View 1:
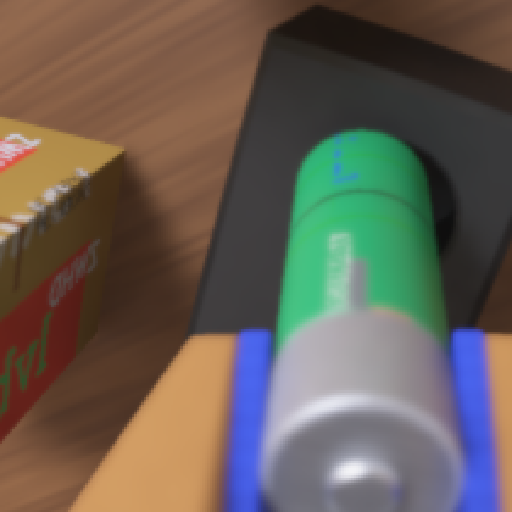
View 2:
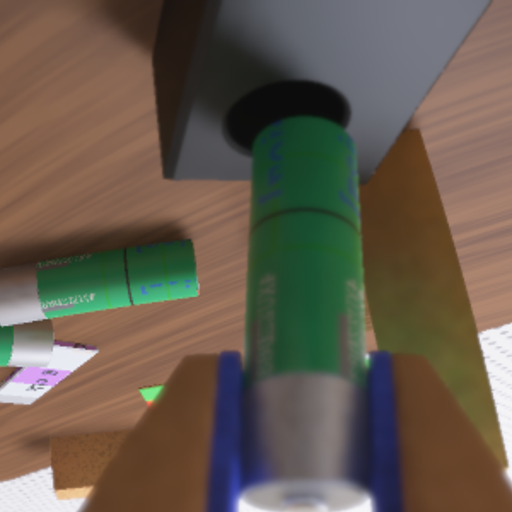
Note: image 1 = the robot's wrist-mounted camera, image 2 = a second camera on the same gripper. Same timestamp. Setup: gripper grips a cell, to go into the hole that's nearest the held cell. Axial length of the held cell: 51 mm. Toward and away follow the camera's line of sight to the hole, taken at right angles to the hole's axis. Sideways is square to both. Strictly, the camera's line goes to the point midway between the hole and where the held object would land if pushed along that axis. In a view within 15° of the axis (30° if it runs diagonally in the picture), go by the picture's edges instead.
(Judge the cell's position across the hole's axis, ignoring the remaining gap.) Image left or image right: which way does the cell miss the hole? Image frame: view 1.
Image left
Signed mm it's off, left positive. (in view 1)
3.2 mm
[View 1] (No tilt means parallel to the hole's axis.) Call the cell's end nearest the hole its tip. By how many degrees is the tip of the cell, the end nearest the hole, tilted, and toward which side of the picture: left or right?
12° to the left
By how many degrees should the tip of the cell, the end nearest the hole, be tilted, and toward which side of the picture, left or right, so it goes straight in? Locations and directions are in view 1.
12° to the right
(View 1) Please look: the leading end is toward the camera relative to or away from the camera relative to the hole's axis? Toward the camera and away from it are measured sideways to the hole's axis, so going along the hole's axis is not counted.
toward
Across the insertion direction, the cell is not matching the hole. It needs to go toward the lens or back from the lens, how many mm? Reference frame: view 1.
Back from the lens, 2.3 mm.
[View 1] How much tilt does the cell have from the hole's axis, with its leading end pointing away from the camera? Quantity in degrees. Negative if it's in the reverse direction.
-2
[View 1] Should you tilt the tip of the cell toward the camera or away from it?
away
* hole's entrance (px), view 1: (382, 212)
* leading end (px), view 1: (362, 189)
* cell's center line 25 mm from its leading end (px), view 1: (362, 302)
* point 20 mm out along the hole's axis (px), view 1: (352, 277)
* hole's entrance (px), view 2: (286, 122)
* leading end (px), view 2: (304, 150)
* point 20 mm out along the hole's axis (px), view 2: (312, 244)
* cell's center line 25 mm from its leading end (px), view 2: (304, 300)
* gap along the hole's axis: 2.7 mm
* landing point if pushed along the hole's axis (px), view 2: (300, 135)
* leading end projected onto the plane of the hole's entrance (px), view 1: (366, 182)
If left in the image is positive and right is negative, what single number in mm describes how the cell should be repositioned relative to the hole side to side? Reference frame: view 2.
+1.5 mm
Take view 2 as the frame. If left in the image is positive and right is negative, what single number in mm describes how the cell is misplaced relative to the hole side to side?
-1.5 mm
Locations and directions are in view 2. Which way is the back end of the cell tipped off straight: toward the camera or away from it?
The back end is tipped toward the camera.
